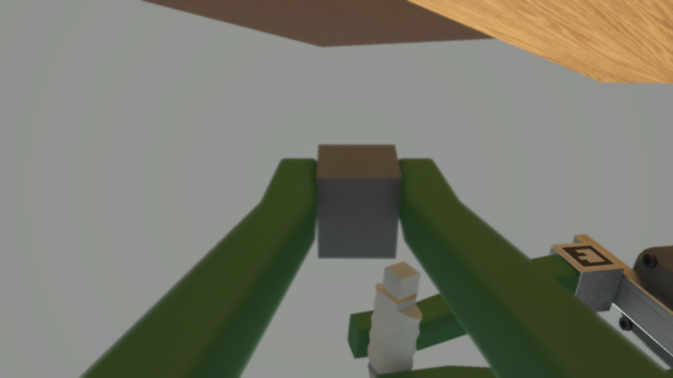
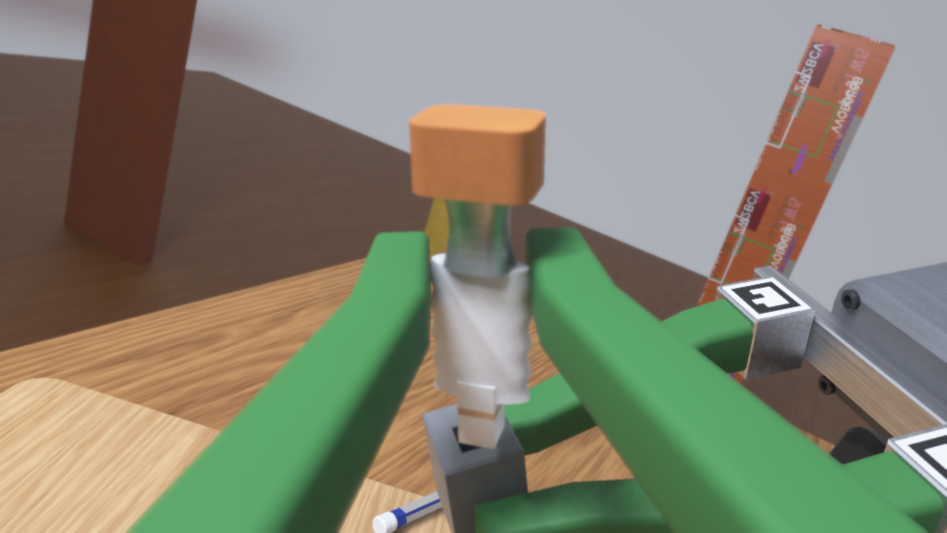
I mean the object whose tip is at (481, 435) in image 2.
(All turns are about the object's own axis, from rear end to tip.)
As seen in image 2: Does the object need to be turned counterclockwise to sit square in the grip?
Yes

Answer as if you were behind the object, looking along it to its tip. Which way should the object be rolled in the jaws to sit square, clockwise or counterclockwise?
Counterclockwise

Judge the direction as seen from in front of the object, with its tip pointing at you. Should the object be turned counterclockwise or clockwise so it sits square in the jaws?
Clockwise
